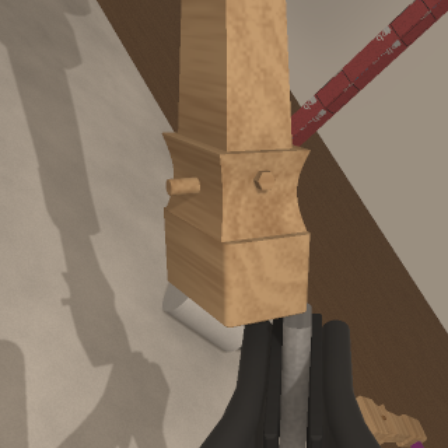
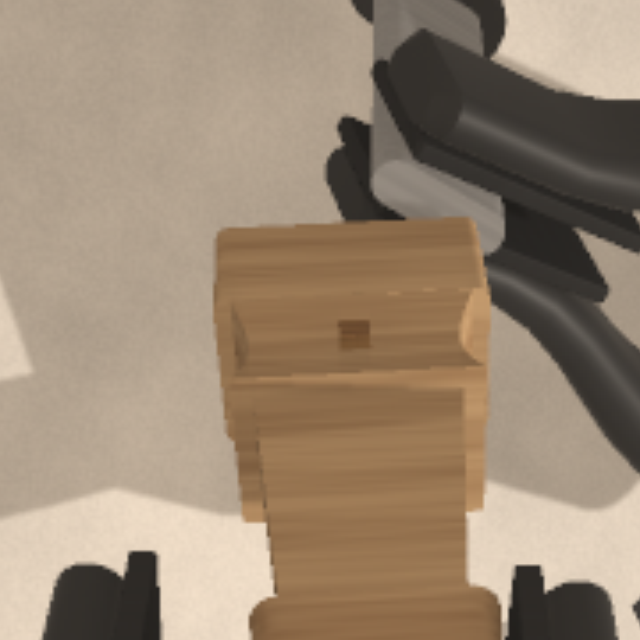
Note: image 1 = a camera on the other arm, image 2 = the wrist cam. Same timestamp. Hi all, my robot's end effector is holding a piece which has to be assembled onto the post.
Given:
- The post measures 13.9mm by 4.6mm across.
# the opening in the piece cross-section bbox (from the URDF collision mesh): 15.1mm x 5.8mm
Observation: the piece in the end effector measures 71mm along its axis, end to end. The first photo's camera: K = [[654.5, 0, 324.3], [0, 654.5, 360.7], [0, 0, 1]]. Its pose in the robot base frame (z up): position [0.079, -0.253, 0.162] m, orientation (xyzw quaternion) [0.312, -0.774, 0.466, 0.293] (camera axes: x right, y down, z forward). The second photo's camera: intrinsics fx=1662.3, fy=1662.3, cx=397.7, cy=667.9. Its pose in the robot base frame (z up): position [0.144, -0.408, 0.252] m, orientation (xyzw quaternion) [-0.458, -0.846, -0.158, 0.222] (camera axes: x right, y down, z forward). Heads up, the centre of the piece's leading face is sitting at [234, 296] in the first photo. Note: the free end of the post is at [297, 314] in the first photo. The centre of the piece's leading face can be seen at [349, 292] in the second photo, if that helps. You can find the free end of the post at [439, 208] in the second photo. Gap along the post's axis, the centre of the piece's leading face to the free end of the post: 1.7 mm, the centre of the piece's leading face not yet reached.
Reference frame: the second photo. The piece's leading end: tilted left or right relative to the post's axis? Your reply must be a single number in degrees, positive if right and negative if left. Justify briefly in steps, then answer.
Leading end at [349, 292]
30 mm back along its center line: [363, 479]
If it were straight, that would be at [343, 470]
The difference has a component of 19.2 px right
At about 12.16 px/mm, that's 19.2 / 12.16 = 1.6 mm
Its rear end leans asin(1.6 / 30) = 3° that way, so its leading end points left
Answer: -3
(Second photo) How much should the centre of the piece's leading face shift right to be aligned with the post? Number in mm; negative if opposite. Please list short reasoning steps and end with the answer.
Leading end at [349, 292], post at [439, 208]
Gap along the axis ≈ 1.7 mm
Pushed straight on, it lands at [349, 283]
Its miss has a component of 90.6 px left
Scale that way ≈ 10.53 px/mm
Offset = 90.6 / 10.53 = 8.6 mm
Answer: +8.6
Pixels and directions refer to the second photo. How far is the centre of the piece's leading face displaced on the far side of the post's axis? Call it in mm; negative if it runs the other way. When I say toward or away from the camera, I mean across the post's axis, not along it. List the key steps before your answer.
The second photo: leading end at [349, 292], post at [439, 208]
The first photo: leading end at [234, 296], post at [297, 314]
Let g be the gap along the axis, d the offset away from the second photo's camera, and s the offset to the right in the second photo
s ≈ -8.6 mm
In the second photo it looks 7.1 mm out along the axis: 0.43 g + 0.9 d + 0.06 s = 7.1
In the first photo it looks 2.7 mm out along the axis: 0.95 g - 0.17 d - 0.27 s = 2.7
Solving: g = 1.8 mm, d = 7.6 mm
Answer: +7.6
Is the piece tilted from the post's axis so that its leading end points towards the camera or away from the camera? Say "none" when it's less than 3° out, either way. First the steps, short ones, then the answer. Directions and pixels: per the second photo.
If it were straight, the piece would be seen about 28° from end-on
It's seen about 30° from end-on
Its rear end leans 30 - 28 = 2° away from the camera, so its leading end points towards the camera
Answer: none
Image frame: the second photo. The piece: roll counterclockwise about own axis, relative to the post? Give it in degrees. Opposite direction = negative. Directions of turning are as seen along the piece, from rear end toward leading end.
+33
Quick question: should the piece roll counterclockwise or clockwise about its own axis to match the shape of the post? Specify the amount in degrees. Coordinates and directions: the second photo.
clockwise, 33°
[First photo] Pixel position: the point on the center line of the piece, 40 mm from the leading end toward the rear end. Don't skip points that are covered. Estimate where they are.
[232, 36]
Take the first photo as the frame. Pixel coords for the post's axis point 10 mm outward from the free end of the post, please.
[299, 256]
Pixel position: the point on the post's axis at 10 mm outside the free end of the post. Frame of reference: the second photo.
[442, 259]
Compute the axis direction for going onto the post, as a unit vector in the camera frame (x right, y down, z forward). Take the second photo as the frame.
[-0.01, -0.66, 0.75]
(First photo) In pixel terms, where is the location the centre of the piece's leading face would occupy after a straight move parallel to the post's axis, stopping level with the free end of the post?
[234, 305]
